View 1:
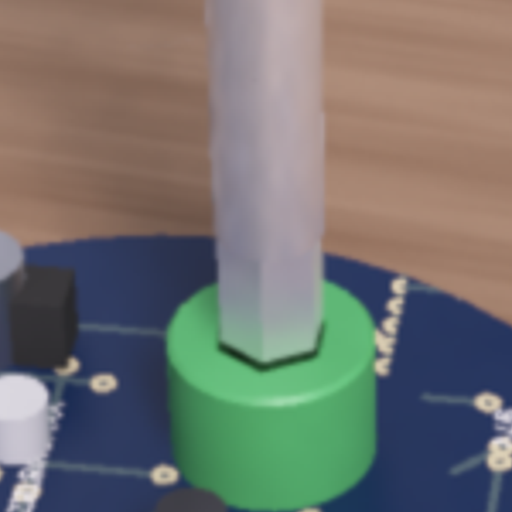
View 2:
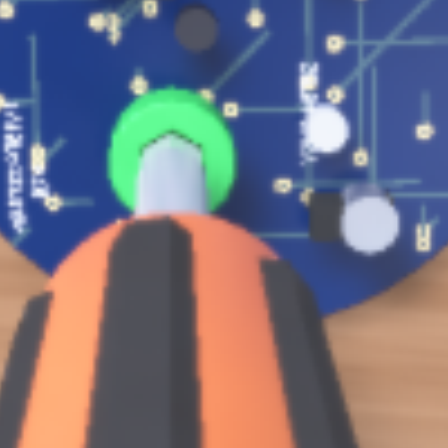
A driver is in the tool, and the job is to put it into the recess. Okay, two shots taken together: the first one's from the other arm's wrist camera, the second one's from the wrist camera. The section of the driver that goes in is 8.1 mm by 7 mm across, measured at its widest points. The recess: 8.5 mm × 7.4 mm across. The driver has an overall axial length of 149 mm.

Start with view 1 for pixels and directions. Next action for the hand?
It's lined up and straight, so guide it straight in.
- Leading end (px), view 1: (271, 332)
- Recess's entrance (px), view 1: (270, 333)
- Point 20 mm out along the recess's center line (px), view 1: (265, 117)
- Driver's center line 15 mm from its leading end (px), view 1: (267, 171)
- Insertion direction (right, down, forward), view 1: [0.04, 0.76, 0.65]
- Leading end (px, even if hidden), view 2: (171, 165)
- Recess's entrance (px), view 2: (172, 165)
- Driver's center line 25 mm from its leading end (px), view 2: (172, 210)
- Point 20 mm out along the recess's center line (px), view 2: (173, 200)
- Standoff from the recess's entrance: 0.2 mm
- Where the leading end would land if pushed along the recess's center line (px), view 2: (171, 164)
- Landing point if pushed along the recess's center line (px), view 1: (272, 334)
